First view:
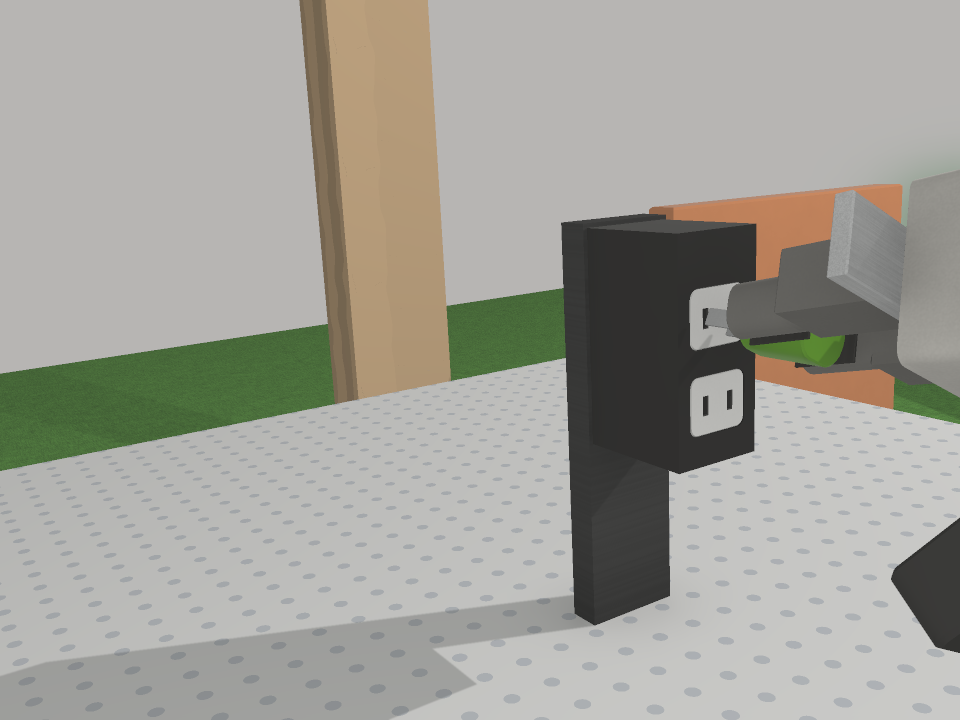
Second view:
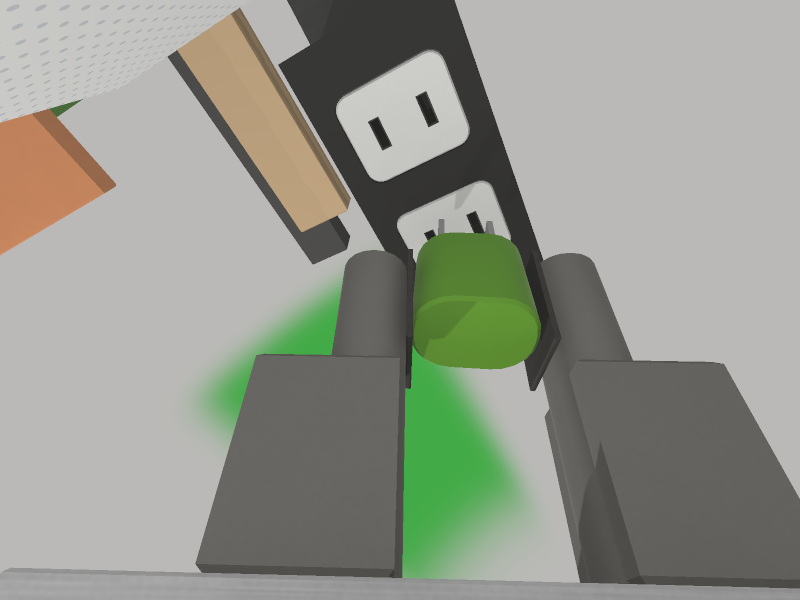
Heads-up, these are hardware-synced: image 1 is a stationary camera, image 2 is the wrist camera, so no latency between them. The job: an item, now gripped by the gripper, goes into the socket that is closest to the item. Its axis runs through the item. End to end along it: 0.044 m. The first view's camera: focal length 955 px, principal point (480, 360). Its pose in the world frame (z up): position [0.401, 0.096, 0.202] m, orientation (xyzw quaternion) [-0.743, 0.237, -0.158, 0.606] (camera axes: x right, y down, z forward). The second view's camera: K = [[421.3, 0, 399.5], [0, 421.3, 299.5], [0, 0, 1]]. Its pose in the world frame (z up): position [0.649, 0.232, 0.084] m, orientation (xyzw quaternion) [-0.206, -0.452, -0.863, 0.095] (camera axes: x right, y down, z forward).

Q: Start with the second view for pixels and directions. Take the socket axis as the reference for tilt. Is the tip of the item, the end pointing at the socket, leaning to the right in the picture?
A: Yes
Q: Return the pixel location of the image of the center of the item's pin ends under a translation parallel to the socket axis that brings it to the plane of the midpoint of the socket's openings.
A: (463, 225)
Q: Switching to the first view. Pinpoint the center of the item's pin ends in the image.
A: (718, 321)
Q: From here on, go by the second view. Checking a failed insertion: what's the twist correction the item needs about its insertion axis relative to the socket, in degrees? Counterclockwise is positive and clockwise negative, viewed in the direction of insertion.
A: 26°
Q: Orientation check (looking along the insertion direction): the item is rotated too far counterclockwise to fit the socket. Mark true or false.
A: False
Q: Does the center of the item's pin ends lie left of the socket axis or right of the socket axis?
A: Right
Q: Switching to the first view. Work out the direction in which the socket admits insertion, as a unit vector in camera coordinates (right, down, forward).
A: [-0.54, -0.15, 0.82]
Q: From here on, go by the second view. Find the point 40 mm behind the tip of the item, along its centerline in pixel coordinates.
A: (473, 323)
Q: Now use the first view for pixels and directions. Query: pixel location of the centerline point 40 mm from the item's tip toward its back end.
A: (814, 335)
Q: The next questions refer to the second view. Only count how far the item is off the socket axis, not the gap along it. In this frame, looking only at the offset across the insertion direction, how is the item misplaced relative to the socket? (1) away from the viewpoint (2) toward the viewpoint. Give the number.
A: 2
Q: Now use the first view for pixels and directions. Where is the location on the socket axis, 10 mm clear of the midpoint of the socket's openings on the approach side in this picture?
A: (738, 319)
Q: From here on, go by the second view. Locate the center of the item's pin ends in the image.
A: (464, 230)
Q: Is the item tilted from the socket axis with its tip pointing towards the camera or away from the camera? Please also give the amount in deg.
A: 0°
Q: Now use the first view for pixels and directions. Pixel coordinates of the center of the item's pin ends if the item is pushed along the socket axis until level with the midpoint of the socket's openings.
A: (711, 320)
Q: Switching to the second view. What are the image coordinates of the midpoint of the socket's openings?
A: (454, 233)
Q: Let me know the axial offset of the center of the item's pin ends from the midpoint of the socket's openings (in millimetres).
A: 3 mm
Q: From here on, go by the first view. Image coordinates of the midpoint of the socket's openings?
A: (717, 316)
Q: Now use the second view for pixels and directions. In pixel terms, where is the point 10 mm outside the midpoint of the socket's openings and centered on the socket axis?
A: (457, 250)
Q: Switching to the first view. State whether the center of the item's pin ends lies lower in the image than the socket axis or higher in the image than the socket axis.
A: Lower
